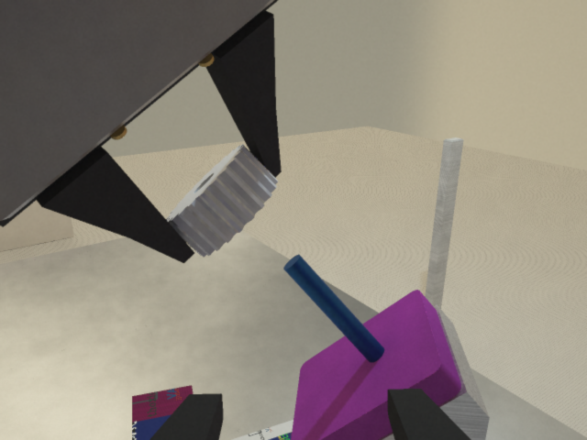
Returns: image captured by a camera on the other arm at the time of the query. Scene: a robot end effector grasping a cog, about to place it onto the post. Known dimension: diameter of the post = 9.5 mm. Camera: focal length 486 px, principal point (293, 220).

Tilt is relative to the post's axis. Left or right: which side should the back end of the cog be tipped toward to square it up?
Right
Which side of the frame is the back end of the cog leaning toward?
Left
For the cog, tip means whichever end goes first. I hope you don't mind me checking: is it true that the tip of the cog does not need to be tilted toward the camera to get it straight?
No
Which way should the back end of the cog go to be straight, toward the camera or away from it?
Away from the camera, by 4°.
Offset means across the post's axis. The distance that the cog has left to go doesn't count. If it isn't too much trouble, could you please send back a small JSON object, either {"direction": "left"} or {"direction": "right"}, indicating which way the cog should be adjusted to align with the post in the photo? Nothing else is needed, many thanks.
{"direction": "right"}
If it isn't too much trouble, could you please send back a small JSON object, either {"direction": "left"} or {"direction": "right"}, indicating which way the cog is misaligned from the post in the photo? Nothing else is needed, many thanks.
{"direction": "left"}
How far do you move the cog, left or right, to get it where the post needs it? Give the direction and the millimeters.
3.7 mm right
